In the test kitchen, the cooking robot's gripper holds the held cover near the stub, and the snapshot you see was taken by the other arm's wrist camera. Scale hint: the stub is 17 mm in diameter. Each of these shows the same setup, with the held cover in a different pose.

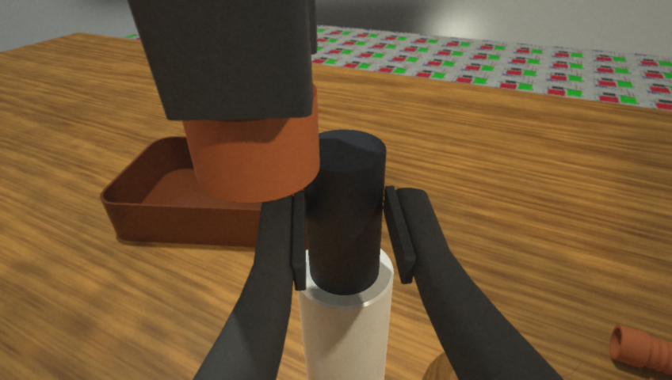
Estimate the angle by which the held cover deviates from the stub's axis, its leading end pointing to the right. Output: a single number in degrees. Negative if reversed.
-0.6
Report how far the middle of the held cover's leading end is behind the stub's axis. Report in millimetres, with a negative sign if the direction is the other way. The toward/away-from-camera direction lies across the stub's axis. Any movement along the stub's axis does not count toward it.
-5.4
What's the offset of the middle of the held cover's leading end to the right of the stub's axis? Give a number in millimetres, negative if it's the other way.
-16.0
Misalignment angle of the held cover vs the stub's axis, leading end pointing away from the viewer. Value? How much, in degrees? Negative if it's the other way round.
+0.1
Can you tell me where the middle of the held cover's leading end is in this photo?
[259, 168]
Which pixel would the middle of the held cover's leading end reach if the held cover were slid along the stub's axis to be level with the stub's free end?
[259, 169]

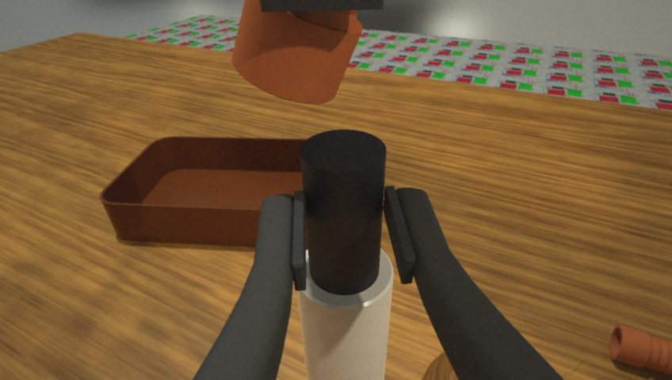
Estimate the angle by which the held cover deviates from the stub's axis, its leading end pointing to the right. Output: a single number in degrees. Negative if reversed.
-22.1
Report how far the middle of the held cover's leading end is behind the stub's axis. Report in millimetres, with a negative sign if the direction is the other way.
+11.9
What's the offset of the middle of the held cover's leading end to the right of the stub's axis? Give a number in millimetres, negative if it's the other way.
-10.7
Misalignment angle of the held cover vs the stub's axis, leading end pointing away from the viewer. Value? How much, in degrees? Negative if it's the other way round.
+3.9
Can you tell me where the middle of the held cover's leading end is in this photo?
[285, 75]
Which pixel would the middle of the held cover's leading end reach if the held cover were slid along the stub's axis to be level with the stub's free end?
[290, 125]

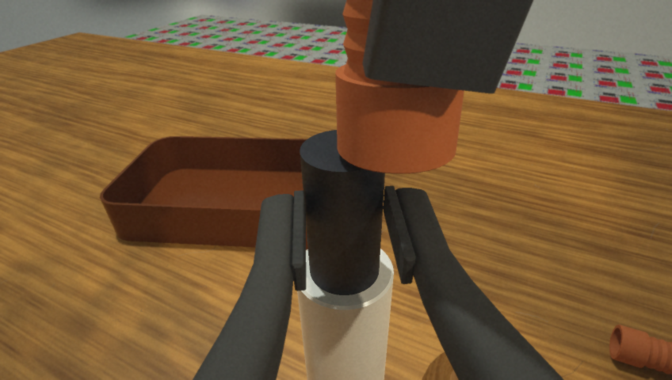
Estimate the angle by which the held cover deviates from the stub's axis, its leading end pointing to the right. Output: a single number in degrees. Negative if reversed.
+0.8
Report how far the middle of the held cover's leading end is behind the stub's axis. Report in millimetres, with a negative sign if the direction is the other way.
-1.8
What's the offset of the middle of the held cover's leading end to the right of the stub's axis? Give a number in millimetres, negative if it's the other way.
+10.0
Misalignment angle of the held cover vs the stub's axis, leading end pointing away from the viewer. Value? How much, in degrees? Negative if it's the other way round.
-5.4
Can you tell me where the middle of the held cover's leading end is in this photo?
[395, 148]
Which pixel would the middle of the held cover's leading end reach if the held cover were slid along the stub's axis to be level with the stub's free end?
[394, 154]

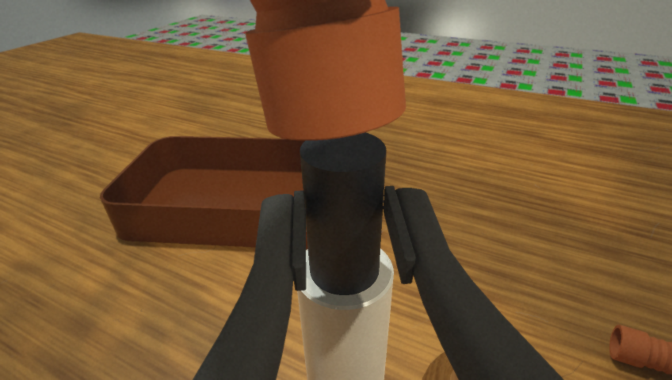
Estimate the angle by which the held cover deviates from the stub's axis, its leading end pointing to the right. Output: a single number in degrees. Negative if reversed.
+7.4
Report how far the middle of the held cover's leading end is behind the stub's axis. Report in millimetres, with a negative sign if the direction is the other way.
-10.2
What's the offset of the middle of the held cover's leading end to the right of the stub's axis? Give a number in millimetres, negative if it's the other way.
-1.1
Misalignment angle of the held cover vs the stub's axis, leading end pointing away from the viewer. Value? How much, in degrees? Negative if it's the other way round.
-8.5
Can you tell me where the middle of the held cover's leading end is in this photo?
[336, 116]
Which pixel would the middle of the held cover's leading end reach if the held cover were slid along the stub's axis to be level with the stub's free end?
[337, 177]
